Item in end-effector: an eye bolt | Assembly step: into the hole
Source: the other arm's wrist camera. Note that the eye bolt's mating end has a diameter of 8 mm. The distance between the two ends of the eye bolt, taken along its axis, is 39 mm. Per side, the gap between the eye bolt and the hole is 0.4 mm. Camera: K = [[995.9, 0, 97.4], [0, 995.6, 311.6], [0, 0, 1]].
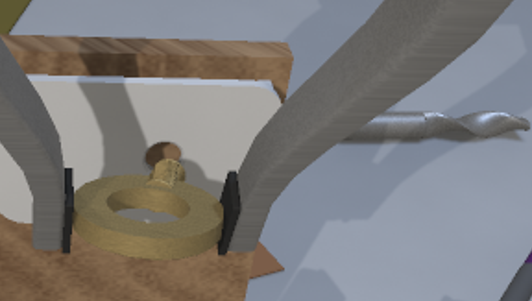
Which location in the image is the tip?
[169, 174]
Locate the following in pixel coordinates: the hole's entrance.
[163, 159]
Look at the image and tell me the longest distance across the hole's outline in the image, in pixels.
37 px
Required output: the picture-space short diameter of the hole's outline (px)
31 px
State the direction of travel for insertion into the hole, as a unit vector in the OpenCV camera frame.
[-0.05, -0.66, 0.75]
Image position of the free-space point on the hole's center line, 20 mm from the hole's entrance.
[173, 209]
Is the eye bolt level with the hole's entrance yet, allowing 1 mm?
No
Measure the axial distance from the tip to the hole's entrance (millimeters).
10 mm
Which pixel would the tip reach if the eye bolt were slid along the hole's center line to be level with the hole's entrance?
[164, 151]
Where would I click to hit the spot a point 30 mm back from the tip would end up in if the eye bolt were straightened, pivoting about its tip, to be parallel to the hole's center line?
[185, 257]
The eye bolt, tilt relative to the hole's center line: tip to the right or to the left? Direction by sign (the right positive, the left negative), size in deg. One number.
+15.1
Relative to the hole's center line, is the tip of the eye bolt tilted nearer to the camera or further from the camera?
Further
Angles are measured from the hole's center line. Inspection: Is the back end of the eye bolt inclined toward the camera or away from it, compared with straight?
The back end is inclined 16.1° toward the camera.
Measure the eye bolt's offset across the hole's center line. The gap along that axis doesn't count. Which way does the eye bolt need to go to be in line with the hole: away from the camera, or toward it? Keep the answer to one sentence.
It needs to go away from the camera.
